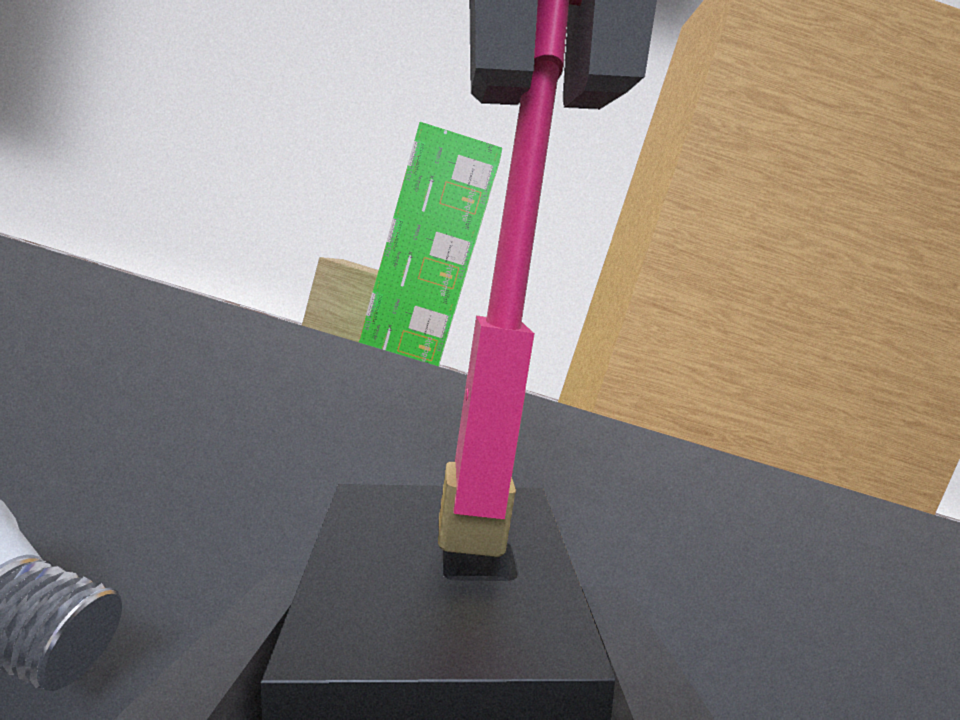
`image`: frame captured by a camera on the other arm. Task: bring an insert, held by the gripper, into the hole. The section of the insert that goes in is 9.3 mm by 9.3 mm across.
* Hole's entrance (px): (478,558)
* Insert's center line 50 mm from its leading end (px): (526,173)
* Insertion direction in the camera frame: [-0.05, 0.97, 0.23]
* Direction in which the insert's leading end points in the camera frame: [-0.14, 0.97, 0.17]
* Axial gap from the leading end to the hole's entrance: 4 mm
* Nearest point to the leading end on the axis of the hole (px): (480,536)
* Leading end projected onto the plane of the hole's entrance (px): (469,560)
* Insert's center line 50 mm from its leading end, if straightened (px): (490,167)
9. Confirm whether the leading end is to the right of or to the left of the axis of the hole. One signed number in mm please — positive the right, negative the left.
-1
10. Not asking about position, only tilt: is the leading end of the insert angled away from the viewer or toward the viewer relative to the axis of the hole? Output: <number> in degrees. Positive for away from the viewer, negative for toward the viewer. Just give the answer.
-3
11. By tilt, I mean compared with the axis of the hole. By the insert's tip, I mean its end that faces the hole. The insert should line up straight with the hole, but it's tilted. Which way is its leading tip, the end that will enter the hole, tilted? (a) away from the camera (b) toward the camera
b
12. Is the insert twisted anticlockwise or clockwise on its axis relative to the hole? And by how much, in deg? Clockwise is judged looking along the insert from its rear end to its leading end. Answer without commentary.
Clockwise, 1 deg
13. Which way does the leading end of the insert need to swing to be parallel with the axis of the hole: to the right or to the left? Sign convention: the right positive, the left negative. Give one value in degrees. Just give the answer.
5
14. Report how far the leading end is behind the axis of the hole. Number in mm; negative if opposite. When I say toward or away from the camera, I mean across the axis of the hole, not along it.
-1
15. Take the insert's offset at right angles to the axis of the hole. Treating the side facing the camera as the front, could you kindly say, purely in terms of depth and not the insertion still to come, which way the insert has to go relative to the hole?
Toward the back
